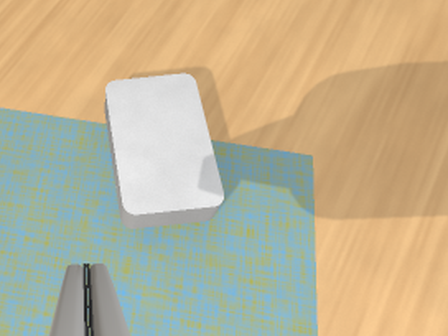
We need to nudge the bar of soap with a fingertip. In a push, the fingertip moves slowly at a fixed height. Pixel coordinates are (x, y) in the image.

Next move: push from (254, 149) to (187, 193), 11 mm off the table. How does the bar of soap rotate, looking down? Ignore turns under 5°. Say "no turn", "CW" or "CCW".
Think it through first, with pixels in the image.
In the image, it goes mostly left.
The center of mass is at (159, 148).
The push's line passes below the center of mass.
Pushing left, below the center of mass, turns it clockwise.
Answer: CW
